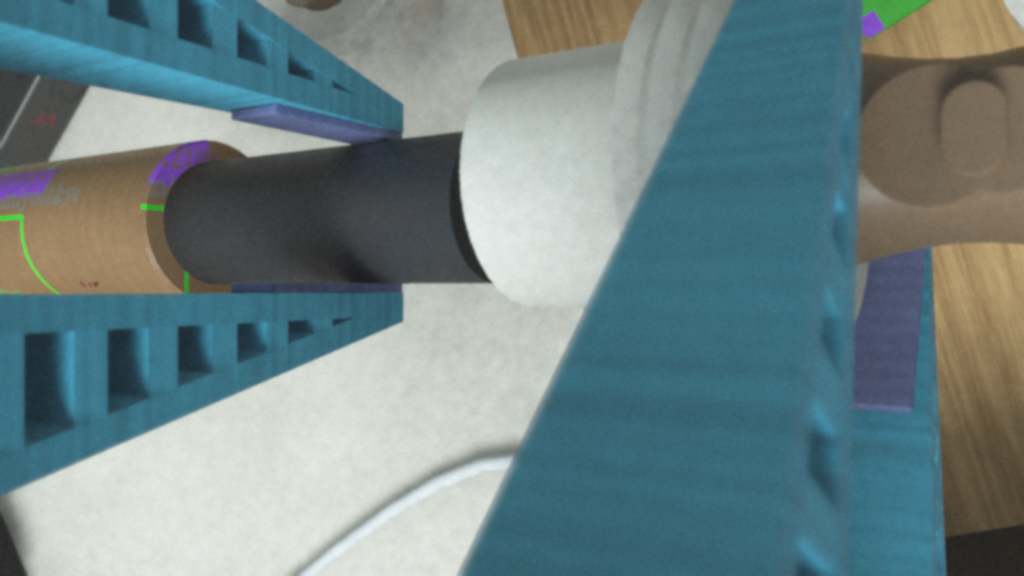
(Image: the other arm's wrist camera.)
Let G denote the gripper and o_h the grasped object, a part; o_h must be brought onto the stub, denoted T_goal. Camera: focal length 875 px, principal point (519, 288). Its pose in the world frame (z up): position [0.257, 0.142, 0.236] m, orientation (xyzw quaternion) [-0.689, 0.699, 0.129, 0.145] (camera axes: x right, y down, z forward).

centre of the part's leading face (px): (531, 184)
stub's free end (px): (495, 206)
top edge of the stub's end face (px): (490, 128)
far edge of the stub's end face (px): (535, 202)
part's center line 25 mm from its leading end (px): (710, 170)
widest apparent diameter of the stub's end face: 155 px
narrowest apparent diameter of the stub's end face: 86 px
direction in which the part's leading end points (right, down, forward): [-0.84, 0.00, 0.54]
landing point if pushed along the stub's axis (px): (496, 186)
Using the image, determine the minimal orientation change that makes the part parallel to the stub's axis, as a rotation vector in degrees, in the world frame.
[0, 0, 0]
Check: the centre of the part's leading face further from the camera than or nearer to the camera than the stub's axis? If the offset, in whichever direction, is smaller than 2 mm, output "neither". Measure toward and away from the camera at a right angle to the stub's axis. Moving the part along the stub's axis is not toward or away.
neither
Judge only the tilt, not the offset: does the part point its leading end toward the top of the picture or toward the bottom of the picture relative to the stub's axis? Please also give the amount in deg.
0.0°
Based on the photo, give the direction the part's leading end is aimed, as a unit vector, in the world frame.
[0.02, 0.98, -0.18]
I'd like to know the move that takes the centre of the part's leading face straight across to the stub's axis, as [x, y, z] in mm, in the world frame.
[-2.7, 0.1, 0.1]
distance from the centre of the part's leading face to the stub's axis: 2.7 mm
